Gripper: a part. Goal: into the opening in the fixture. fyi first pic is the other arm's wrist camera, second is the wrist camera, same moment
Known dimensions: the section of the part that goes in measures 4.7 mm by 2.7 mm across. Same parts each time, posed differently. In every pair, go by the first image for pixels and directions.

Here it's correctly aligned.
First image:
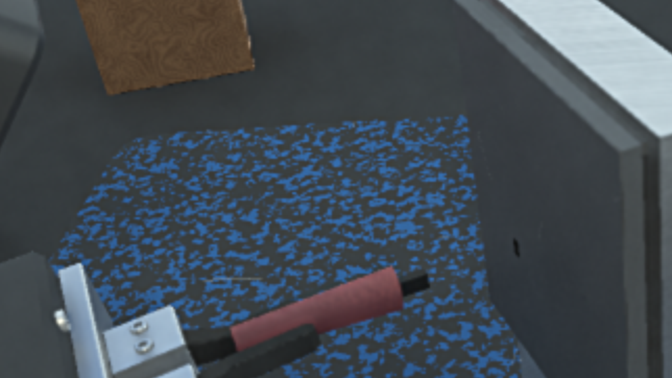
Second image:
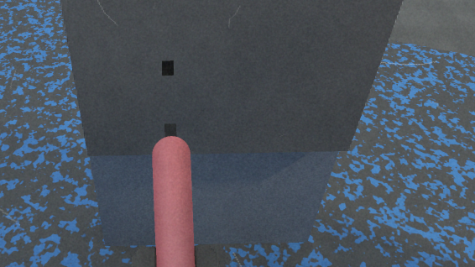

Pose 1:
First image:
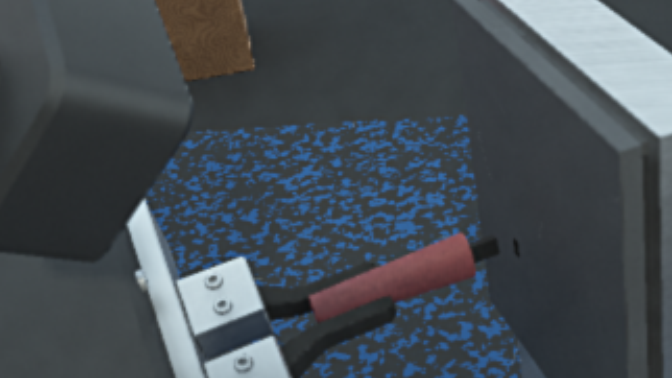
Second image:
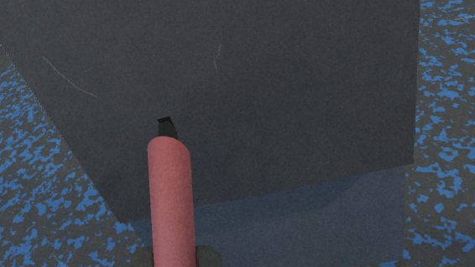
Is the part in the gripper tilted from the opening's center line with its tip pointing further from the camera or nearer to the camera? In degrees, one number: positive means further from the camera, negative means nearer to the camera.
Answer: -0.9

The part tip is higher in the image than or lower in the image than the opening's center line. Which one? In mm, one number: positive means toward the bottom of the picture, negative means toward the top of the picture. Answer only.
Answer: -2.6
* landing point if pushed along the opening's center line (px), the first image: (517, 237)

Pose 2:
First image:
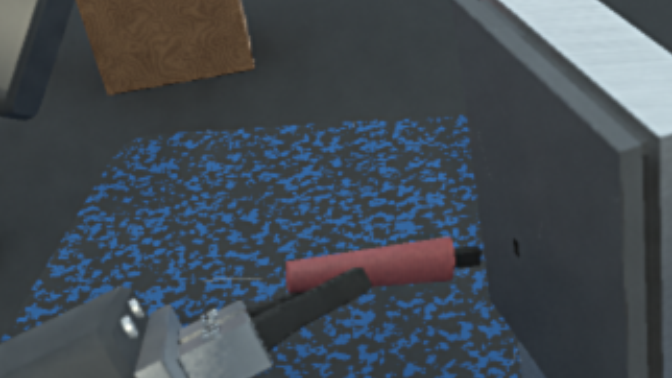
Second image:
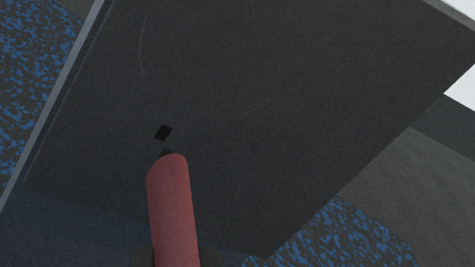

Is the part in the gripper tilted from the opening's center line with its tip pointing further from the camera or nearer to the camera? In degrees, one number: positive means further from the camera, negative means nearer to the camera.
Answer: +2.4

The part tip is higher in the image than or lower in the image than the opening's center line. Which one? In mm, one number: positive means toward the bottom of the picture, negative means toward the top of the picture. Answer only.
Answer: -1.2
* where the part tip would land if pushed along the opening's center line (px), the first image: (515, 243)

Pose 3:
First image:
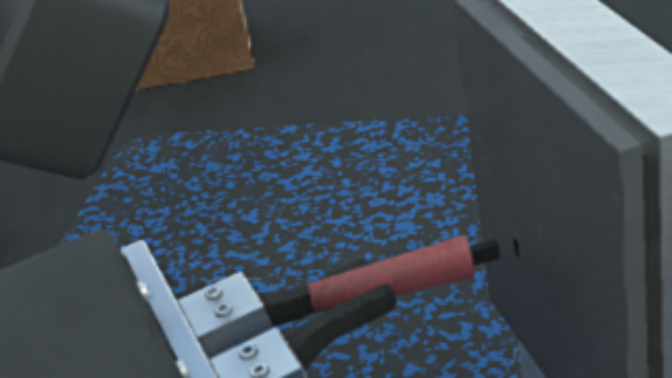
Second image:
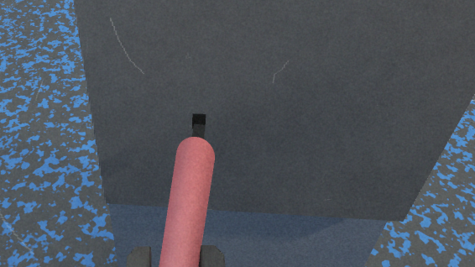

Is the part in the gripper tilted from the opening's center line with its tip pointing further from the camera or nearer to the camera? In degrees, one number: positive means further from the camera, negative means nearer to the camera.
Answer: -4.5

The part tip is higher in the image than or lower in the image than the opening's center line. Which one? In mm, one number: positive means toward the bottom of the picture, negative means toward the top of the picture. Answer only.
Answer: -1.3
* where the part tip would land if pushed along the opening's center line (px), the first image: (515, 242)

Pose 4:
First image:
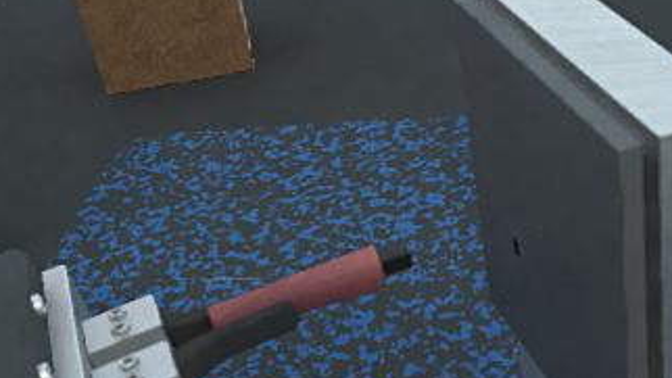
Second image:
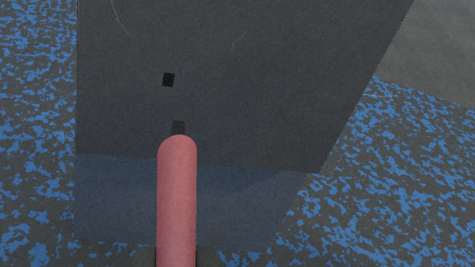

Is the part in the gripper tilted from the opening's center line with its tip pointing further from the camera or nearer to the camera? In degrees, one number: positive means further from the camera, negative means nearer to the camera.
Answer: -2.9

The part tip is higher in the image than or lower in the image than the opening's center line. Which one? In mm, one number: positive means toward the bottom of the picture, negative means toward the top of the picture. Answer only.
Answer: -6.4
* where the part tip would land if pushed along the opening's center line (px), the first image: (514, 222)
